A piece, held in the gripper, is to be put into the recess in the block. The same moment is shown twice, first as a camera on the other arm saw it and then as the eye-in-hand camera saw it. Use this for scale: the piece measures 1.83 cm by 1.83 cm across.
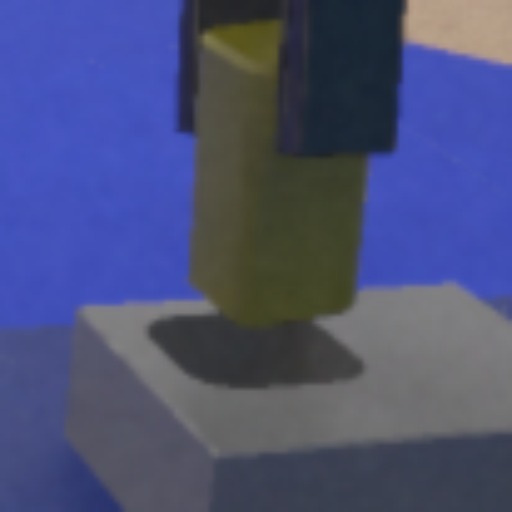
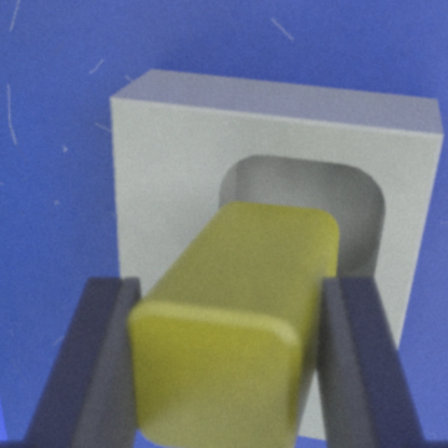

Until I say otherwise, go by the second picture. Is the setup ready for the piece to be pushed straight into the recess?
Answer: No. Tilt the piece's tail end 3 degrees right and 4 degrees to the far side, pivoting on its tip. Twist it 3 degrees clockwise, as seen from its tail end. Then guide it straight in.

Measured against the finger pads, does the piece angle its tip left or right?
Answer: right
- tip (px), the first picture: [269, 297]
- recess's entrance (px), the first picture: [253, 347]
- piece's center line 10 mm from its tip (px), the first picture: [275, 228]
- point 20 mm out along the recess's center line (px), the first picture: [272, 208]
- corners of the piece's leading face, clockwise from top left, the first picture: [187, 282], [295, 265], [355, 312], [242, 331]
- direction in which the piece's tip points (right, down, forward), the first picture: [0.02, 0.86, 0.51]
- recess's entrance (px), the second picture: [297, 237]
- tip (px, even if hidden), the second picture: [275, 261]
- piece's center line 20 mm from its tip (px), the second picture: [244, 322]
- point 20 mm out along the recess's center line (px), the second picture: [277, 301]
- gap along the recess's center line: 8 mm
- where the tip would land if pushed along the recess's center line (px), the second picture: [283, 237]
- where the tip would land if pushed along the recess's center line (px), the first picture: [262, 353]
